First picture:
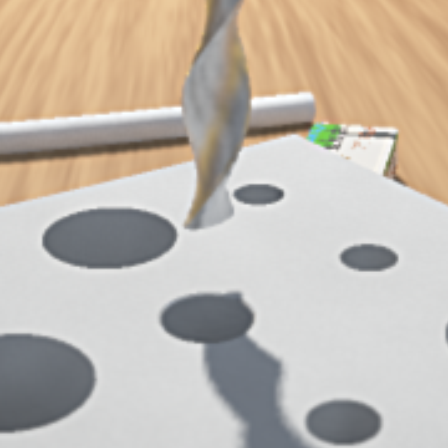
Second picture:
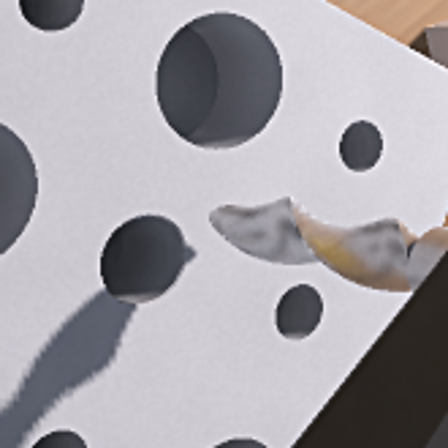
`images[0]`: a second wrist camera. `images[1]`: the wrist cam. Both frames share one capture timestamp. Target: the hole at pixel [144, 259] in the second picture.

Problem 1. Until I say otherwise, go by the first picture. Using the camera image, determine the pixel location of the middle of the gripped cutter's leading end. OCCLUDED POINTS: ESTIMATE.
(208, 218)

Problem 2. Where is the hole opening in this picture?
(207, 316)

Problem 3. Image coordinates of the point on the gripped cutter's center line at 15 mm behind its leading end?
(215, 113)

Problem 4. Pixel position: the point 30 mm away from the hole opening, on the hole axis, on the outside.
(201, 95)

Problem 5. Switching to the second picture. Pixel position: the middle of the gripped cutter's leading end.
(237, 219)

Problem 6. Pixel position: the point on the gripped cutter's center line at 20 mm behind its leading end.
(321, 238)

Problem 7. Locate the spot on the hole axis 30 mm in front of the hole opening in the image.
(261, 277)

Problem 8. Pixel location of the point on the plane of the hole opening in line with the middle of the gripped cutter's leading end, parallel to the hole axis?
(203, 215)

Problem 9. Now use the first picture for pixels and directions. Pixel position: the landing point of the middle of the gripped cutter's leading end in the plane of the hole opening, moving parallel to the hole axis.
(210, 278)

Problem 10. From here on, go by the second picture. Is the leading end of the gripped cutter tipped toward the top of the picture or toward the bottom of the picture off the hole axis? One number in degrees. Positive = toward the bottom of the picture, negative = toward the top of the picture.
-3.7

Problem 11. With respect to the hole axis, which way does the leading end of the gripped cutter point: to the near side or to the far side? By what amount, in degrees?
Near side, 2.4°

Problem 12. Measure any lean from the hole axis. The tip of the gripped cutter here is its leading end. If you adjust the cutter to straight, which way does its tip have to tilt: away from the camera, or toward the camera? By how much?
Away from the camera, 2.4 degrees

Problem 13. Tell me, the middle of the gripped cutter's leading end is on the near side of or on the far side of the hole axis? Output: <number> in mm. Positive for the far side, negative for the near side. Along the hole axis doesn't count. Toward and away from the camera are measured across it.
7

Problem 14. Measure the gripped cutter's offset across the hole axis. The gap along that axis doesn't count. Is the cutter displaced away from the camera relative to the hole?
Yes

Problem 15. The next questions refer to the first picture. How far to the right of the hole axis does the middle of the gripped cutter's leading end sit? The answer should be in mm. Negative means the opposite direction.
1
